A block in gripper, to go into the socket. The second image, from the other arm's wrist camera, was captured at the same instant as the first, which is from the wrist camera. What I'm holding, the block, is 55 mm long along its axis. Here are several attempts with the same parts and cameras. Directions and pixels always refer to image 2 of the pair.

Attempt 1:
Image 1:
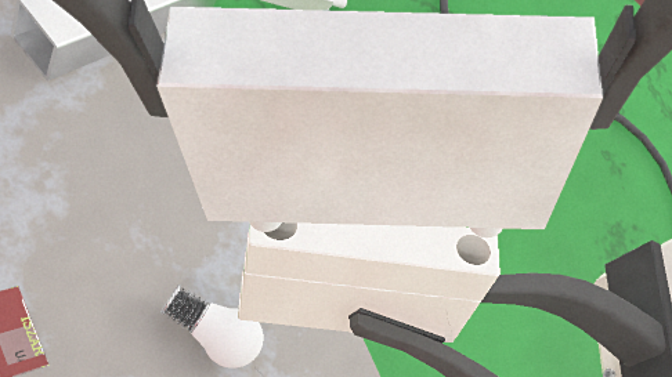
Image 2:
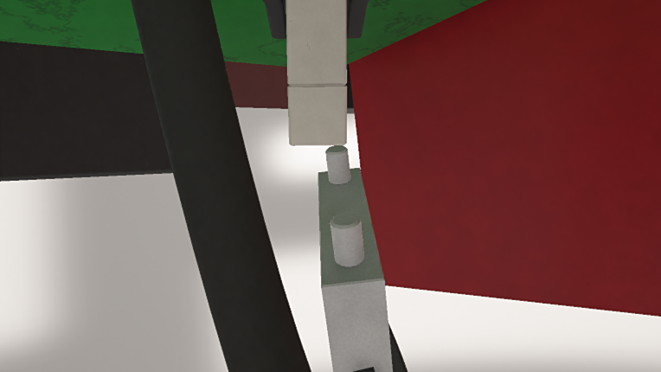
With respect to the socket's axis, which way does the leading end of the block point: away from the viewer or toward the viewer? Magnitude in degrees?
11.5° toward
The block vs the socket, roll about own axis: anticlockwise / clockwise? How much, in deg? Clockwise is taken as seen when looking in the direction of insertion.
0.2° anticlockwise
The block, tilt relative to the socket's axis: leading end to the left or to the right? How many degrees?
6.0° left
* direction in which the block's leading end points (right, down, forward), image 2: [-0.11, -0.93, -0.35]

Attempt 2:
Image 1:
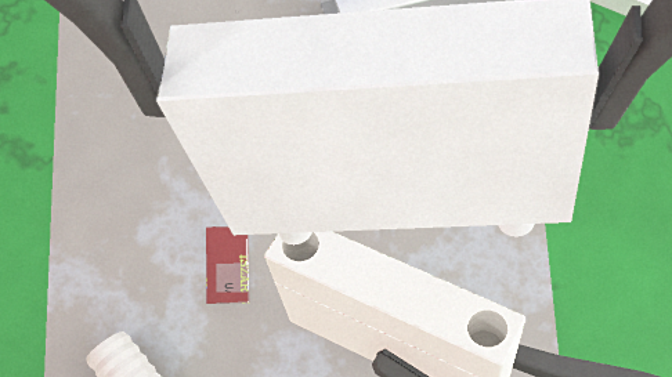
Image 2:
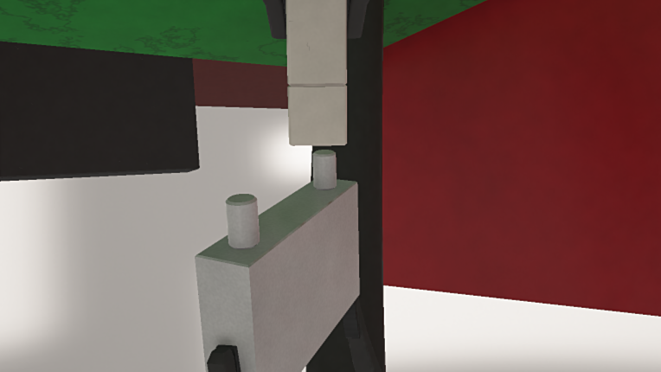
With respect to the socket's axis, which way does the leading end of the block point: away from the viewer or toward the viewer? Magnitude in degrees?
3.4° toward
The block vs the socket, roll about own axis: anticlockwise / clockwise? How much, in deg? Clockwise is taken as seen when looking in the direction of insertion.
26.2° anticlockwise
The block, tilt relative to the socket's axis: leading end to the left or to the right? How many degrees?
1.5° left
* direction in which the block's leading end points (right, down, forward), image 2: [-0.03, -0.97, -0.22]

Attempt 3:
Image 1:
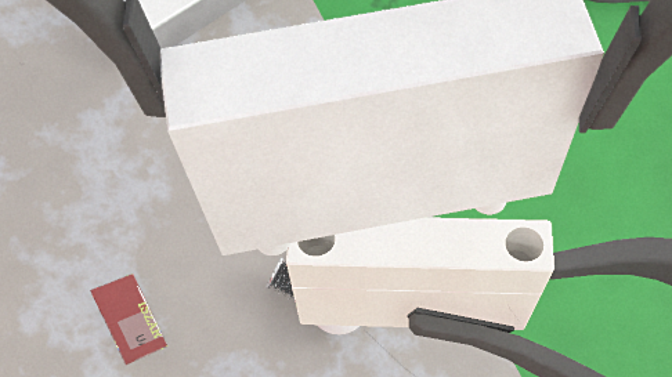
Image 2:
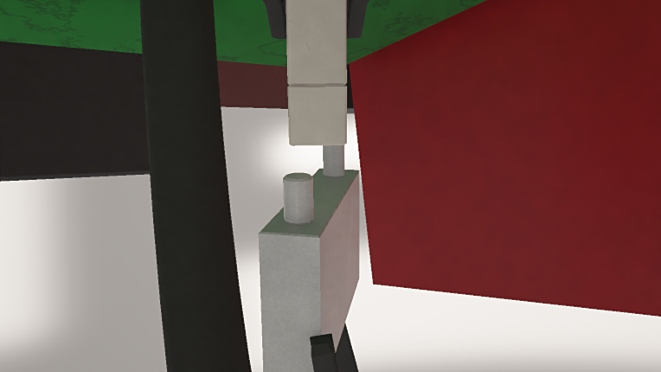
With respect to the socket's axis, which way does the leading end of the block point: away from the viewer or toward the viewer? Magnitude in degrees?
1.1° toward
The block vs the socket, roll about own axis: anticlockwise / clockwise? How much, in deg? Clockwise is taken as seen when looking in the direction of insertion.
13.1° anticlockwise
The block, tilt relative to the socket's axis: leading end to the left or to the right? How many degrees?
0.0°
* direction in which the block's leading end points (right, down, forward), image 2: [-0.01, -0.98, -0.18]
